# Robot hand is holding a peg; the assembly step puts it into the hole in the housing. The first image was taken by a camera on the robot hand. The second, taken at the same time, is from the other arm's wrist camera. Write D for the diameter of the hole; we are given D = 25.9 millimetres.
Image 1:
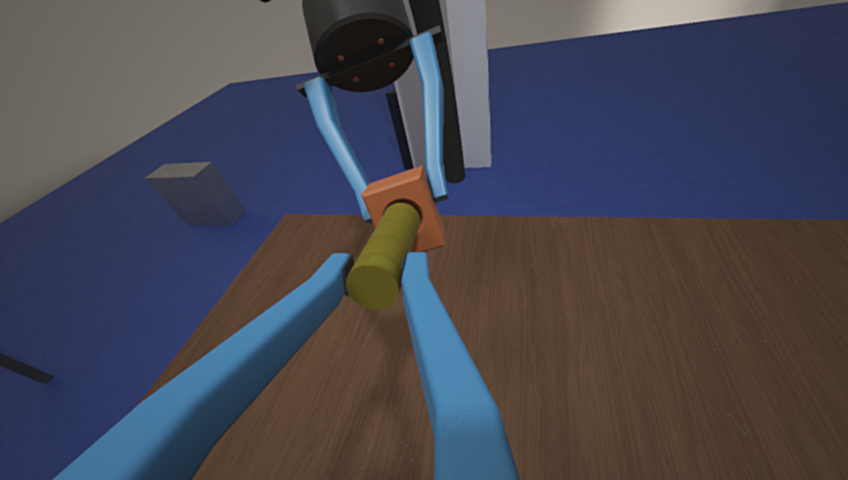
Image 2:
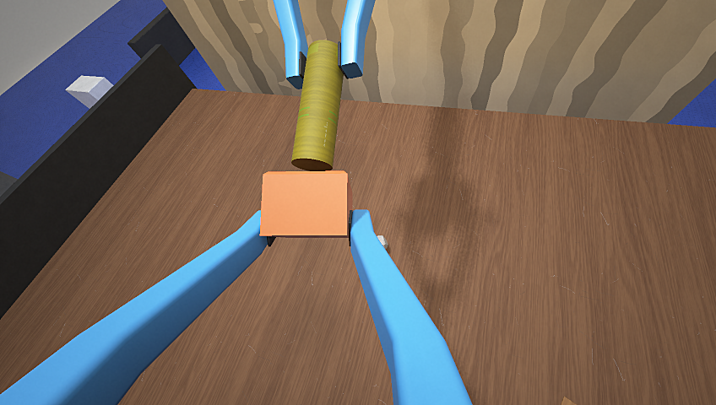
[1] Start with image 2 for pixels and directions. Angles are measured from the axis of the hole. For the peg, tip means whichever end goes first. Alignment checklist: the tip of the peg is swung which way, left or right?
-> left
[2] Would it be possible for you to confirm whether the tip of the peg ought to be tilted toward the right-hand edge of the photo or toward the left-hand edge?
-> It ought to be tilted toward the right-hand edge.
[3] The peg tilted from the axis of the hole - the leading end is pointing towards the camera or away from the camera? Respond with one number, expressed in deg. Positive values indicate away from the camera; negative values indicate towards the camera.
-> -1
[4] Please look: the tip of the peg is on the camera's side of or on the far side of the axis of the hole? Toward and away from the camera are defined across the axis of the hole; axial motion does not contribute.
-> Camera's side
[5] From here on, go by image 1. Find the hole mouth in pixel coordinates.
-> [403, 219]
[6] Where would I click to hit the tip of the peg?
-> [401, 220]
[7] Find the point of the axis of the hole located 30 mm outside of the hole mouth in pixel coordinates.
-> [398, 236]
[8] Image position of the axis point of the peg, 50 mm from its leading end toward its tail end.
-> [384, 259]
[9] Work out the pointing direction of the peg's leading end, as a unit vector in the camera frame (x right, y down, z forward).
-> [0.12, -0.46, 0.88]
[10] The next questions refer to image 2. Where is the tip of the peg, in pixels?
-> [312, 165]
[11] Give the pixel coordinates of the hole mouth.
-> [313, 181]
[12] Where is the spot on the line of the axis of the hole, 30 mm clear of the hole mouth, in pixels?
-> [314, 133]
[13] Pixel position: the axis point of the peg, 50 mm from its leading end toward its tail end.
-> [322, 89]
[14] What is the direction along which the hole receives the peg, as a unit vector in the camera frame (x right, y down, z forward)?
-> [0.00, 0.99, -0.15]
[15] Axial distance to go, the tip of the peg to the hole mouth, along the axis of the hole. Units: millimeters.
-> 9.1 mm
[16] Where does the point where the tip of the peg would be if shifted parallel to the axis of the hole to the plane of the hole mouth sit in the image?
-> [311, 180]
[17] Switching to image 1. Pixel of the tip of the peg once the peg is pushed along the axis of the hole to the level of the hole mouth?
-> [403, 215]
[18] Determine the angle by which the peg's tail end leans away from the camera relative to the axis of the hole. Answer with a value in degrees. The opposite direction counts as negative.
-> +5
